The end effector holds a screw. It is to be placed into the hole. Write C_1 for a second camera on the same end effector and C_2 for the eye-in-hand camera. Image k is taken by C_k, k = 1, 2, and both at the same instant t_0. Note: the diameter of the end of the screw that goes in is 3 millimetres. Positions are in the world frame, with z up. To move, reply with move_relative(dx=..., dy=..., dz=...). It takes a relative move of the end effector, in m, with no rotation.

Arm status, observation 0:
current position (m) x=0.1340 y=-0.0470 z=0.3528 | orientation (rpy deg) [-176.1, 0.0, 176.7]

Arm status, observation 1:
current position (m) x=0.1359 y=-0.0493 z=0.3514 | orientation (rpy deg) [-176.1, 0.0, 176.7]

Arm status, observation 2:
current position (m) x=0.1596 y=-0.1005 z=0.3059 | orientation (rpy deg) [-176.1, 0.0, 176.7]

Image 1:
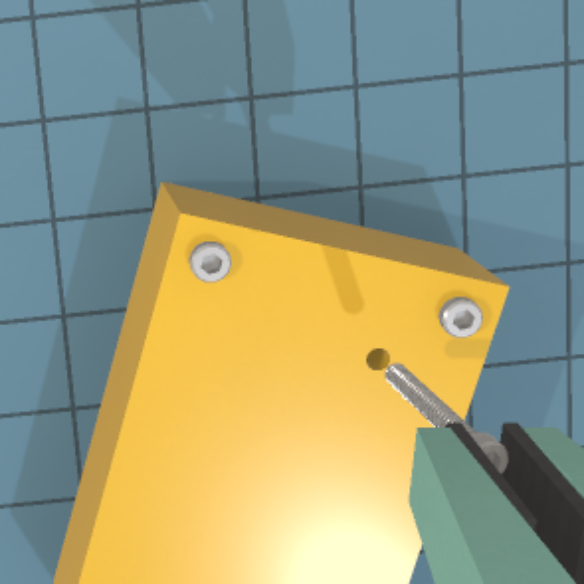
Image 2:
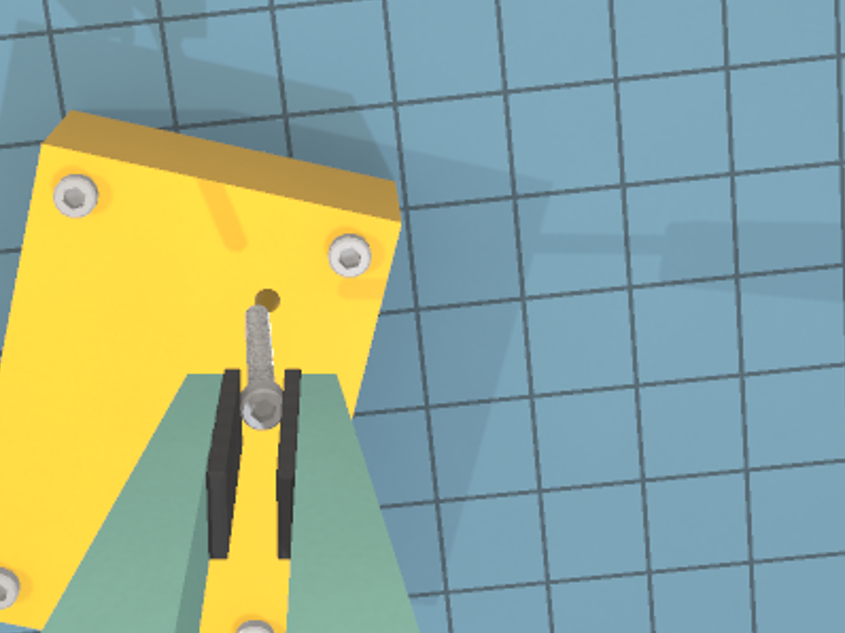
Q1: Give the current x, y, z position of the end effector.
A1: x=0.1596 y=-0.1005 z=0.3059
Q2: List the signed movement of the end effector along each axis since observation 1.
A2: x=0.0237 y=-0.0512 z=-0.0455
